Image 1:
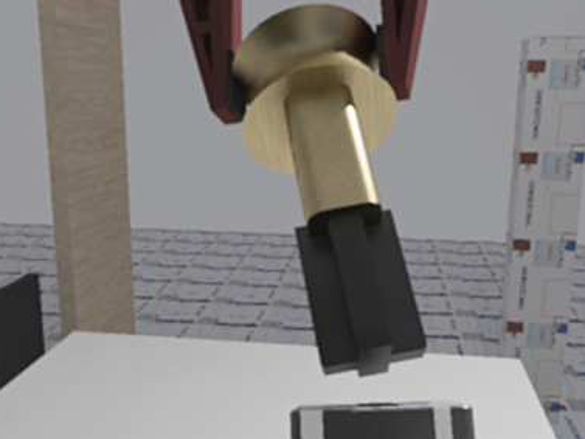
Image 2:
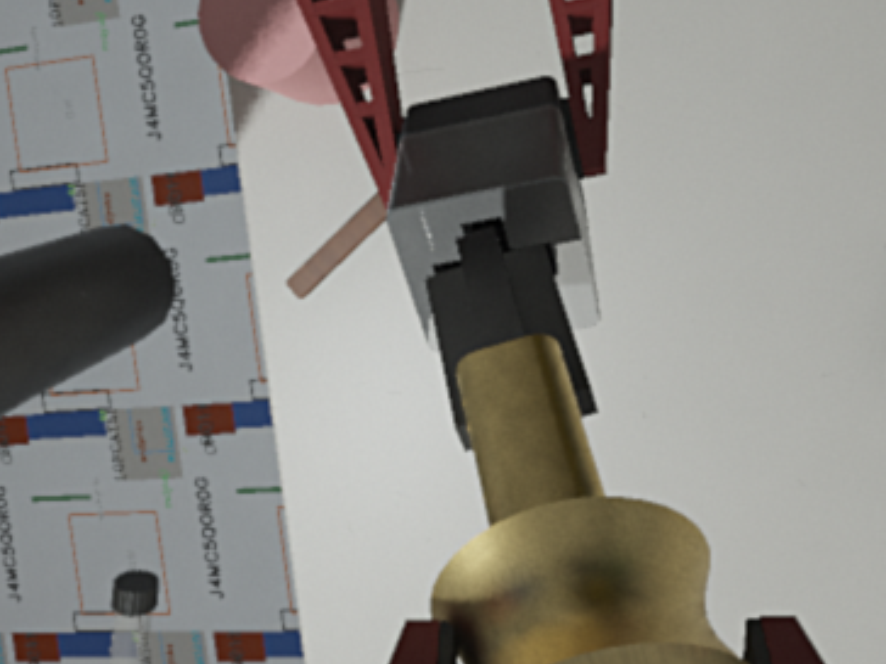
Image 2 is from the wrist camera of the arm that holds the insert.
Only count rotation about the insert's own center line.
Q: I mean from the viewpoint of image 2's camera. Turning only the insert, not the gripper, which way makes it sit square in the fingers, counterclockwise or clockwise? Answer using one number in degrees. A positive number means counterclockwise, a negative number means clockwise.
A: -10

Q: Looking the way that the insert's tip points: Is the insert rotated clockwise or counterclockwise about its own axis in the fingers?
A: Counterclockwise

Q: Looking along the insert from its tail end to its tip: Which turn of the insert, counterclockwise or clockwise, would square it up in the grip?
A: Clockwise

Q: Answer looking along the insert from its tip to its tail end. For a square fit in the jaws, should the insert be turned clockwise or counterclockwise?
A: Counterclockwise
